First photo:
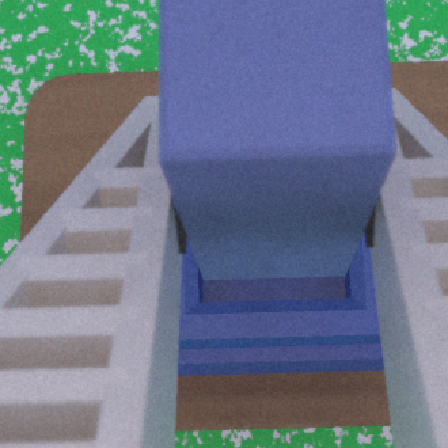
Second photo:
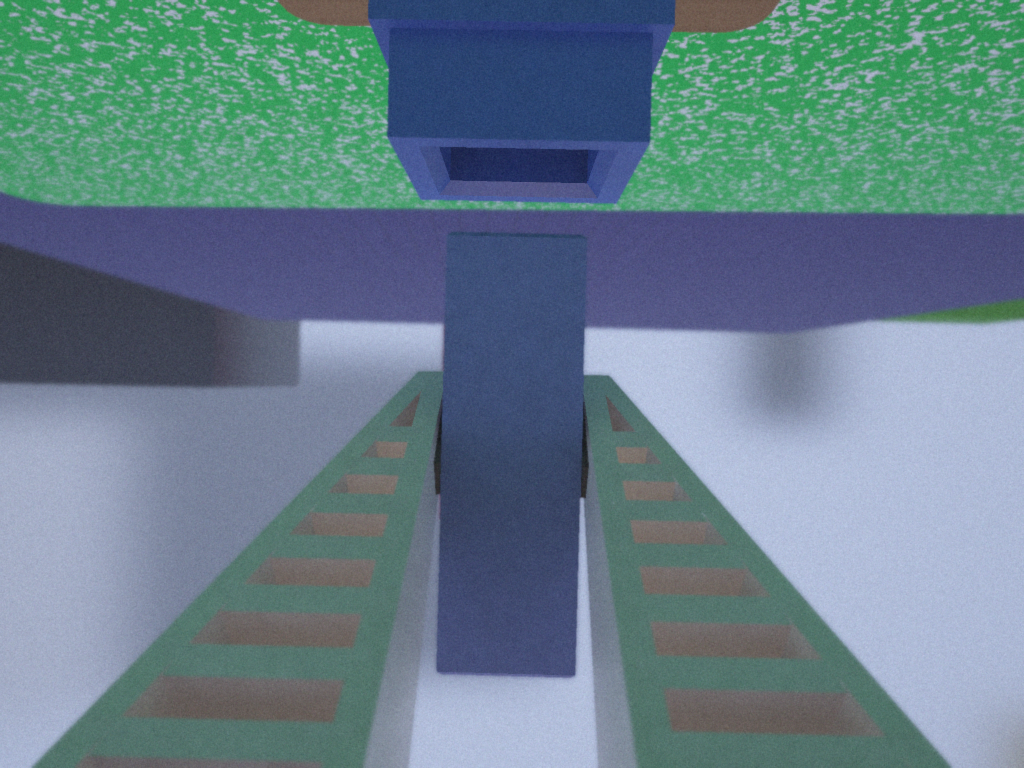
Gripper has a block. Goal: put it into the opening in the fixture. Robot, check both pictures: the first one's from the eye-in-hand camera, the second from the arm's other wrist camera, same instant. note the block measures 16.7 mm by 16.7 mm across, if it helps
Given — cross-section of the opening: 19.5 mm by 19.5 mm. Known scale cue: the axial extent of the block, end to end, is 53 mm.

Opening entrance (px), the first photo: (272, 222)
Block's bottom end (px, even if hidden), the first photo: (271, 210)
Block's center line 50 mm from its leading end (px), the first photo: (273, 59)
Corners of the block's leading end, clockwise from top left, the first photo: (206, 150), (332, 146), (339, 272), (208, 275)
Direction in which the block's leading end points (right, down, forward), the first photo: [0.03, 0.30, 0.95]
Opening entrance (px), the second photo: (518, 175)
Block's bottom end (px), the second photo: (517, 244)
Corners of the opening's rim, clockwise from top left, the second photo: (435, 151), (602, 154), (586, 195), (450, 192)
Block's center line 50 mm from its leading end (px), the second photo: (507, 630)
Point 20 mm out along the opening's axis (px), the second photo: (515, 329)
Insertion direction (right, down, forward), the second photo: [0.02, -1.00, 0.00]
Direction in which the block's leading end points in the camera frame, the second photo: [0.03, -1.00, -0.01]
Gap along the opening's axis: 9.0 mm
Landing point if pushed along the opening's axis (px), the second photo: (518, 174)
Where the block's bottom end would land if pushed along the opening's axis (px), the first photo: (271, 225)
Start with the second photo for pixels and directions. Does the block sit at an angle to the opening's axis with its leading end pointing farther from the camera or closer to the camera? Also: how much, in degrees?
0°
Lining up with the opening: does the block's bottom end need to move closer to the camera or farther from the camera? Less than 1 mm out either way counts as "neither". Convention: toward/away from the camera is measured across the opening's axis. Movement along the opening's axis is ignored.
neither
